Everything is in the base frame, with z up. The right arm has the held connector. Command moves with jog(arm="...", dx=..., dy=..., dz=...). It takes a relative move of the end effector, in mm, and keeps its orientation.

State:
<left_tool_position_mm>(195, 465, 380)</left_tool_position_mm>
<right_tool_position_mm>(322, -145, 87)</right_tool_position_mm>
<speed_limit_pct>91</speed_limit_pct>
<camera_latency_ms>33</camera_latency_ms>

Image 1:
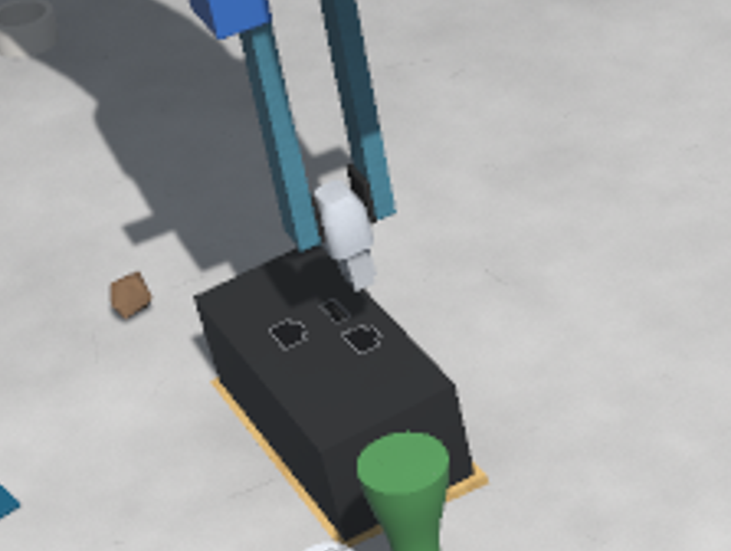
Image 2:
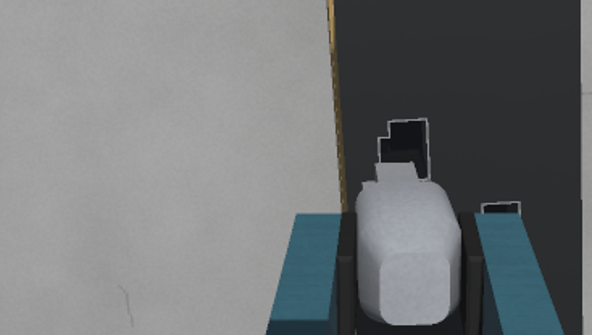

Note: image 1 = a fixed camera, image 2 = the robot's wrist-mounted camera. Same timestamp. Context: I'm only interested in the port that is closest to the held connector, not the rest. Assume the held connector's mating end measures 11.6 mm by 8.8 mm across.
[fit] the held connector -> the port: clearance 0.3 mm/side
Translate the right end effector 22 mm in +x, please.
jog(arm="right", dx=22, dy=0, dz=0)
